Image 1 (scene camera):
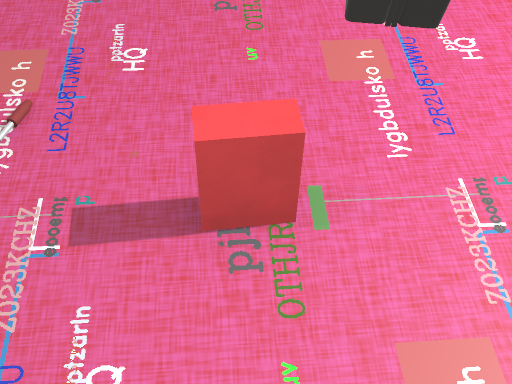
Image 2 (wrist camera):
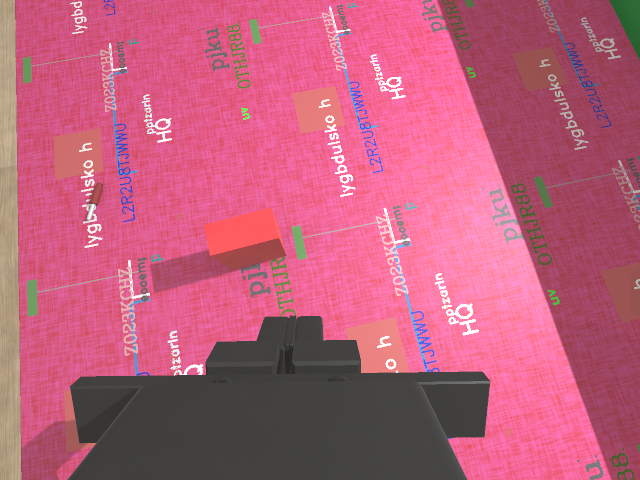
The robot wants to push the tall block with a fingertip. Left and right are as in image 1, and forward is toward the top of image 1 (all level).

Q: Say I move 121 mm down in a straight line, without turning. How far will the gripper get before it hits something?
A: All the way
